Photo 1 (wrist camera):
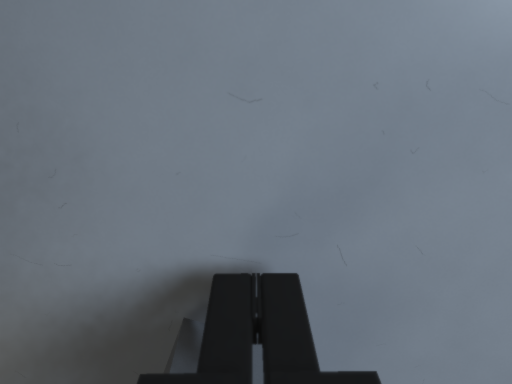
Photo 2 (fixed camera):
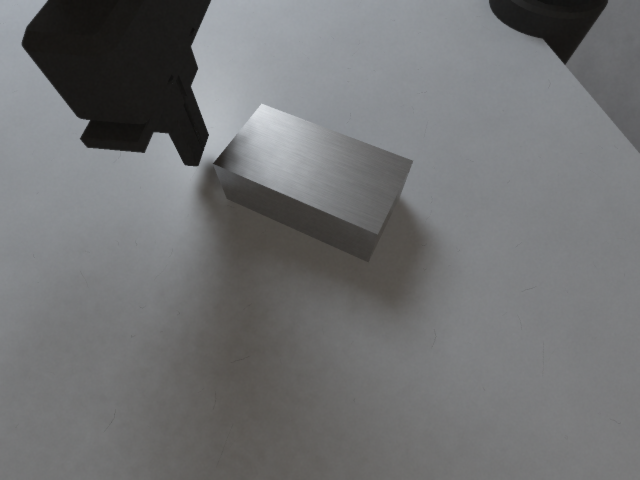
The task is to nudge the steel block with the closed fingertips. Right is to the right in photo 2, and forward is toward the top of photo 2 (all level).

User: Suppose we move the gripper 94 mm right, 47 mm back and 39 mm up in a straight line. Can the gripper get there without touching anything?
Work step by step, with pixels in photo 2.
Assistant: Path of the gripper's tip: [197, 149] to [358, 172]
Height above the table: 12 mm to 51 mm
After 24 mm, a finger hits the steel block at [220, 155].
Answer: No
